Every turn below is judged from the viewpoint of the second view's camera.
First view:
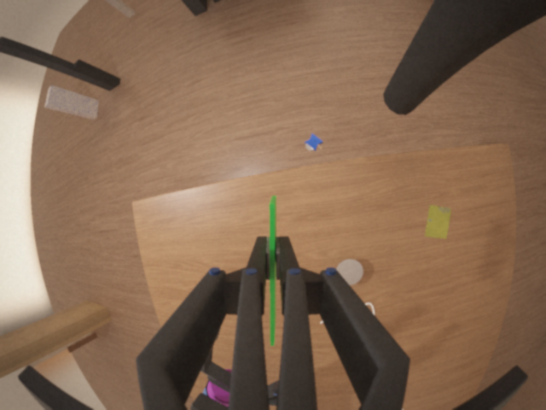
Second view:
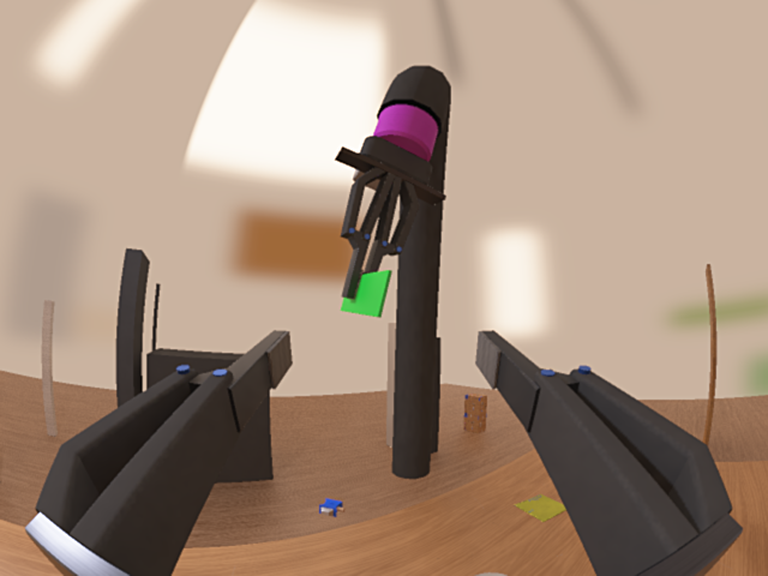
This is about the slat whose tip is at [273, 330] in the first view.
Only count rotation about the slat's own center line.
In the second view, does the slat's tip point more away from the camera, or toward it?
toward
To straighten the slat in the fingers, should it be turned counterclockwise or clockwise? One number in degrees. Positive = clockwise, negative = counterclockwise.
2.3
